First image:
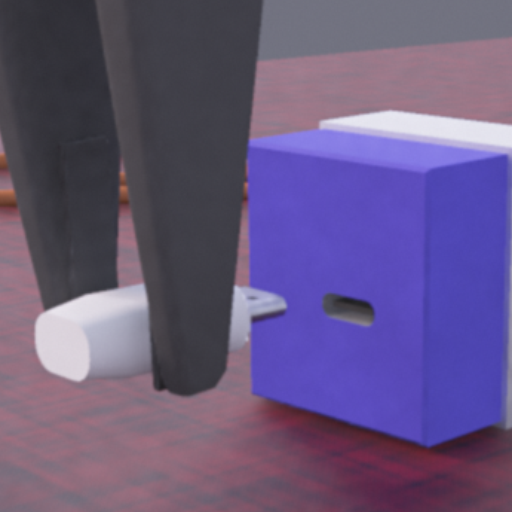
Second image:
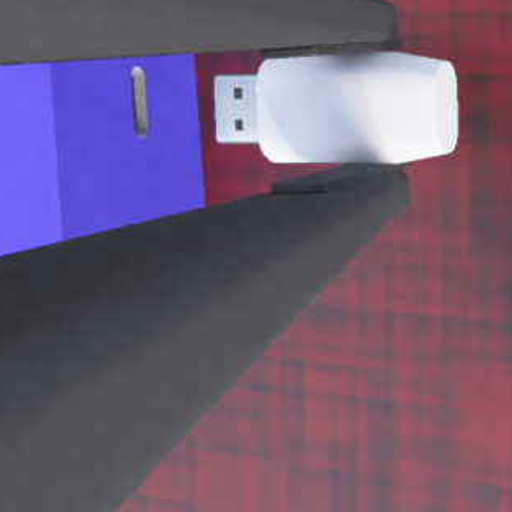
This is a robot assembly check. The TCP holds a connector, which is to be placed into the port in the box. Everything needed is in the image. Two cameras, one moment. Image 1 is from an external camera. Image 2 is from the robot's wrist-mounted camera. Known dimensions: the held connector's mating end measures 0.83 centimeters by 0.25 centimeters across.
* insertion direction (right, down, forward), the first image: [0.71, -0.20, 0.68]
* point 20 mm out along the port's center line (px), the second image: (284, 94)
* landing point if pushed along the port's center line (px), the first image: (340, 282)
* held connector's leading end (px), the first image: (264, 301)
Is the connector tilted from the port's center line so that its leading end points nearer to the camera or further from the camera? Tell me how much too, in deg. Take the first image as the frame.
nearer, 2°
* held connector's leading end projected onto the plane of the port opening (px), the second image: (126, 114)
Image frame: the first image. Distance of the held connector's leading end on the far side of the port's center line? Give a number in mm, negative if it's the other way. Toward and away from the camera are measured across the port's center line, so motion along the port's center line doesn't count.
0
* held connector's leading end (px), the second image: (218, 108)
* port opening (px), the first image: (347, 309)
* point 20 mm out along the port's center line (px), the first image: (225, 340)
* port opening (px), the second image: (139, 102)
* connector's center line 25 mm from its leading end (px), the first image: (86, 341)
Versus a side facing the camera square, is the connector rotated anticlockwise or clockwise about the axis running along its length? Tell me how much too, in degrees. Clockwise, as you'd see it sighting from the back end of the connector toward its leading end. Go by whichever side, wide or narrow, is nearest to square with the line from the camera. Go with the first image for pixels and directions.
clockwise, 18°
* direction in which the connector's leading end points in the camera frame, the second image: [-0.89, 0.03, 0.46]
